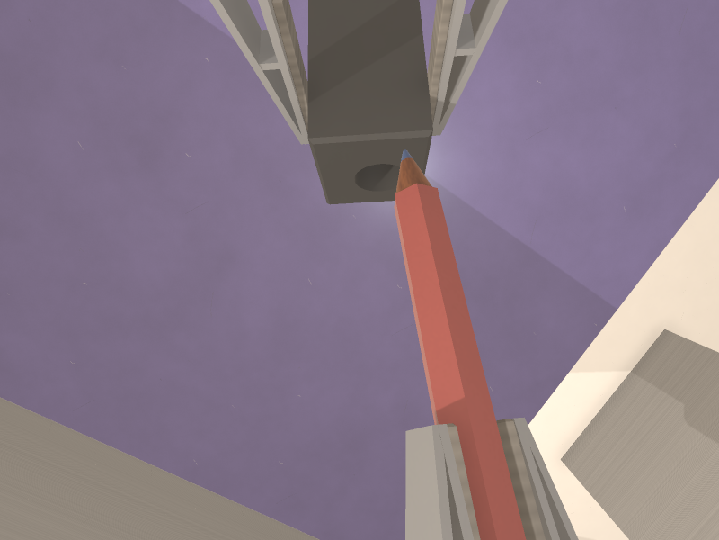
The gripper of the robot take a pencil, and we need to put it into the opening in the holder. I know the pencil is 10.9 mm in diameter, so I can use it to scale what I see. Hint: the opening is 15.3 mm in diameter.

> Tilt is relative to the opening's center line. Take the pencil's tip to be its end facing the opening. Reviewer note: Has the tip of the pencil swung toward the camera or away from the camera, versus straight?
The tip has swung 8° away from the camera.
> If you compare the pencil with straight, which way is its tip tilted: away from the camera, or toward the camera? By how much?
Away from the camera, 8 degrees
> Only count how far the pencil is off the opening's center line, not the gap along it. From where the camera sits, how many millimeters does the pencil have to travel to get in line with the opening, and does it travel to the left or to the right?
7 mm, to the left
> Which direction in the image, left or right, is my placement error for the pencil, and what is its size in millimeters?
Right, 7 mm
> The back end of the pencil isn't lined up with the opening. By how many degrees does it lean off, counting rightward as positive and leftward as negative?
+6°
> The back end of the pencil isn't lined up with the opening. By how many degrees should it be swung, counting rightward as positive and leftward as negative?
-6°
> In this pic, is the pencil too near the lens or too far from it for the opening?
Too near
